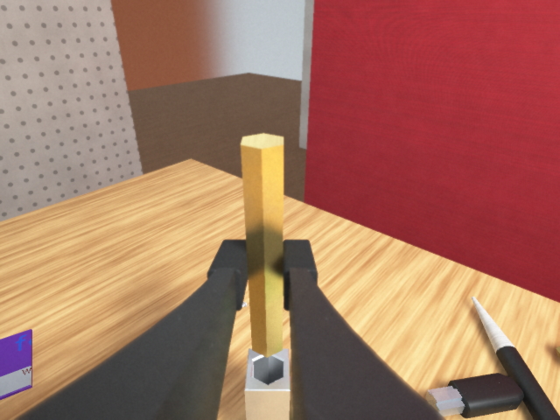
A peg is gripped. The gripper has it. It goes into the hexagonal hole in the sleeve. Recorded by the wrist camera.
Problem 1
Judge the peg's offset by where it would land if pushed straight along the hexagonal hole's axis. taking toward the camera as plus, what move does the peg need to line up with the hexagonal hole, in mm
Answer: +3.2 mm
